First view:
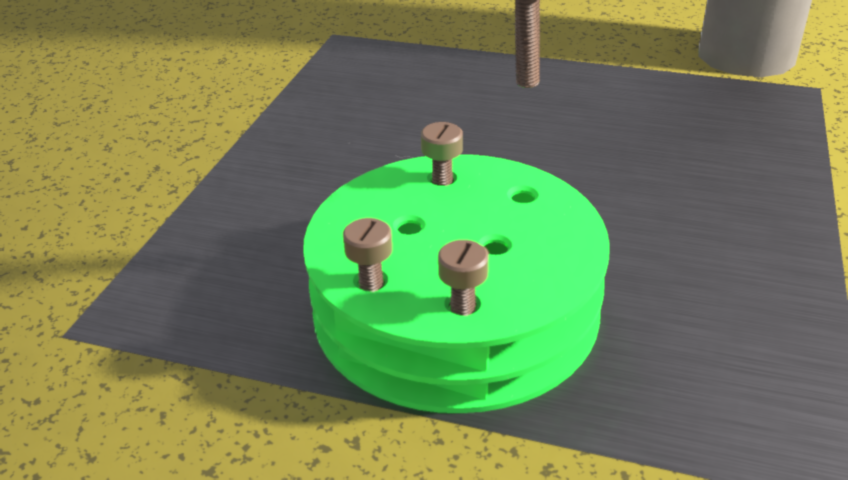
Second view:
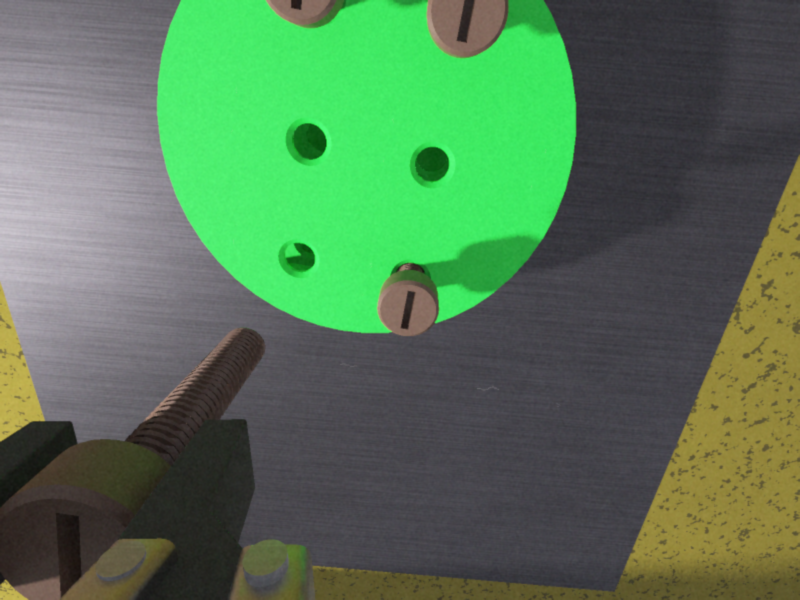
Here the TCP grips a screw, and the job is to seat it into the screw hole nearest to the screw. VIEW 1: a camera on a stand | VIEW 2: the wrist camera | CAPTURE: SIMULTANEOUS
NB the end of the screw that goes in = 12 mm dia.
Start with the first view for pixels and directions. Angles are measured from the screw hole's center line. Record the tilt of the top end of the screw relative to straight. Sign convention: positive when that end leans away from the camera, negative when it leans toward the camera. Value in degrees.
-7°
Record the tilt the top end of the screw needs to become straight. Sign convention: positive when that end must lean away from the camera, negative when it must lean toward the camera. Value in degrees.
7°
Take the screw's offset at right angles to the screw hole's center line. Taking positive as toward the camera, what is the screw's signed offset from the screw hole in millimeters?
-2 mm
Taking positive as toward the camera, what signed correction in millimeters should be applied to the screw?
+2 mm
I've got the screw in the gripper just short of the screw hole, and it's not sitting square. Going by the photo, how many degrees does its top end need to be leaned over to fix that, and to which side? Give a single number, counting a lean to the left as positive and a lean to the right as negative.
-3°
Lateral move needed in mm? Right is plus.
1 mm
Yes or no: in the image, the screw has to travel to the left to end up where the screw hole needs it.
No
